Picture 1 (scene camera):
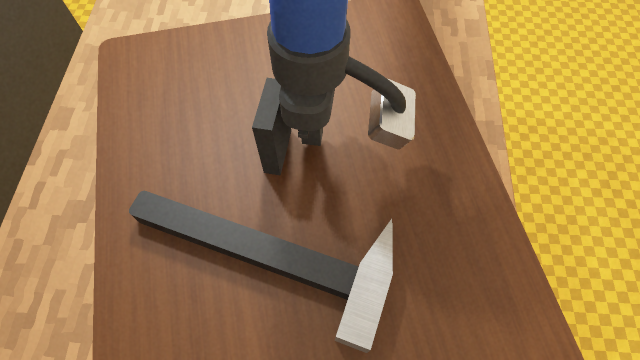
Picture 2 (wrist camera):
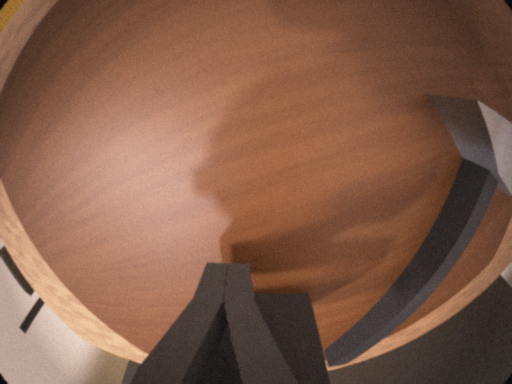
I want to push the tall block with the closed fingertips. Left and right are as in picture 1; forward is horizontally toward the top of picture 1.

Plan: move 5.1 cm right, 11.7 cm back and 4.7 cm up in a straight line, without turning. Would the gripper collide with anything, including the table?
No.
